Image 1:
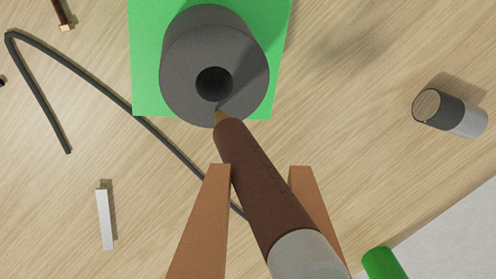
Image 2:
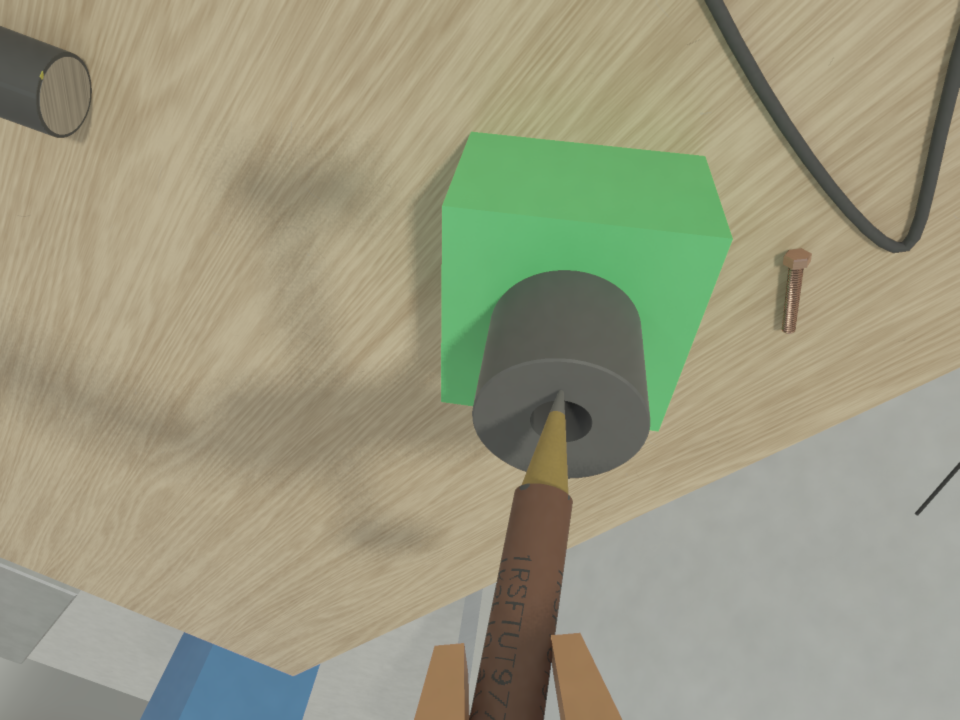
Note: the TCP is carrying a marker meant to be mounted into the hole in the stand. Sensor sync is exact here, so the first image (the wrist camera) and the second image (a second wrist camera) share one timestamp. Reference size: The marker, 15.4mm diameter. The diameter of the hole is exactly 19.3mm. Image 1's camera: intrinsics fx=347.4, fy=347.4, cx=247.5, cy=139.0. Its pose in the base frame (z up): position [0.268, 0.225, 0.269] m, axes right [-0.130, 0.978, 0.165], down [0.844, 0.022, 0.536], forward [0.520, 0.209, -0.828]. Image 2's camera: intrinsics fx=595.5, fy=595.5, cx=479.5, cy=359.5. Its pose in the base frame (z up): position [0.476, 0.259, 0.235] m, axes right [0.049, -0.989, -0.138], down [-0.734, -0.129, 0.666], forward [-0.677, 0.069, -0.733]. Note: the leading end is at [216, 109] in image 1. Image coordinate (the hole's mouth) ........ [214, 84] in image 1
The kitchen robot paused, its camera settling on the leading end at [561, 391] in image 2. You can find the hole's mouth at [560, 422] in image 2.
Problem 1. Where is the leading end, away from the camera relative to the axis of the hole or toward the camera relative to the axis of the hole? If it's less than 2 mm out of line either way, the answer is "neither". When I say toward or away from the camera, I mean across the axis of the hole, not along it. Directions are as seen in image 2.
Toward

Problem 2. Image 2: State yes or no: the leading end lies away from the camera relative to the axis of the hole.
No

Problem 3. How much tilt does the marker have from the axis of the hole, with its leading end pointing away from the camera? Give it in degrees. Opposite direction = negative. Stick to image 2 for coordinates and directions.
-9

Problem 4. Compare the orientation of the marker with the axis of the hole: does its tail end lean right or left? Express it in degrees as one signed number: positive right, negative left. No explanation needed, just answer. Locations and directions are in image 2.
-5

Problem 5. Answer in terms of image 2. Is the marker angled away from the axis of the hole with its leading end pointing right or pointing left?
Right
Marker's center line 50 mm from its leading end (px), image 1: [238, 148]
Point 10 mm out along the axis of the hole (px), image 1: [216, 93]
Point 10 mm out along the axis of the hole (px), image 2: [559, 446]
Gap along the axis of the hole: 0.3 mm
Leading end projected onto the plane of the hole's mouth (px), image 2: [561, 390]
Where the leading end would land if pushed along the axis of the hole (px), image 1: [216, 108]

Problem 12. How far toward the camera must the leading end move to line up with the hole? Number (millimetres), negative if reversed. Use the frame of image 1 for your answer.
+13.6

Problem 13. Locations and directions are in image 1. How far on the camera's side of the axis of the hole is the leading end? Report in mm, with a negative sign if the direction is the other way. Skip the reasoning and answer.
-13.6

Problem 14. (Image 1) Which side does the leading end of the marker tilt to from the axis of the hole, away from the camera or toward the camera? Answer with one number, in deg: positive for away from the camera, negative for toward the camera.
+8

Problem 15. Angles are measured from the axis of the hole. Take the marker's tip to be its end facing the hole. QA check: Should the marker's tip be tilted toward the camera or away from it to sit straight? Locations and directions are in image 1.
The tip should be tilted 8° toward the camera.
